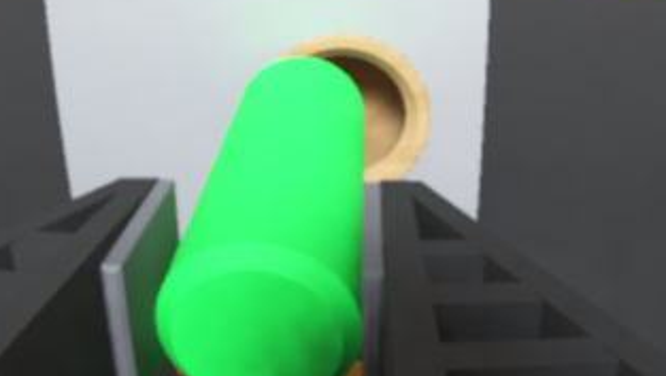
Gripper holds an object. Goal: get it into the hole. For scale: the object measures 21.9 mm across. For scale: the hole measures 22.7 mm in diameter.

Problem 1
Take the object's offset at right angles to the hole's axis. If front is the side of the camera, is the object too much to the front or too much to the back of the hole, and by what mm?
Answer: Too much to the front, 0.8 mm.
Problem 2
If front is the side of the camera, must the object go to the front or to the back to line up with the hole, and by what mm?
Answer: To the back, 0.8 mm.
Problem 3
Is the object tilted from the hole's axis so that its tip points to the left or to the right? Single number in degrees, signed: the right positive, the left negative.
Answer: 0
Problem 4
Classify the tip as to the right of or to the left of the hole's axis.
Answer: Left
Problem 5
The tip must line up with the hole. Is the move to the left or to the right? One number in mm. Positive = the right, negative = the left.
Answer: 7.1
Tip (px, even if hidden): [302, 113]
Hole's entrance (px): [342, 120]
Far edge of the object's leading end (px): [296, 159]
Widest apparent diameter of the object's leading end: 102 px
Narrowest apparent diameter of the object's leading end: 94 px
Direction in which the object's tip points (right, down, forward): [0.00, -0.32, 0.95]
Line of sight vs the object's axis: 22 degrees
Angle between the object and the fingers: 6 degrees
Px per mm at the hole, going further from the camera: 5.2
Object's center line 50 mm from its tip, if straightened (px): [272, 271]
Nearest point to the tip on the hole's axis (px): [342, 122]
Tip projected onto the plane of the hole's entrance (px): [302, 110]
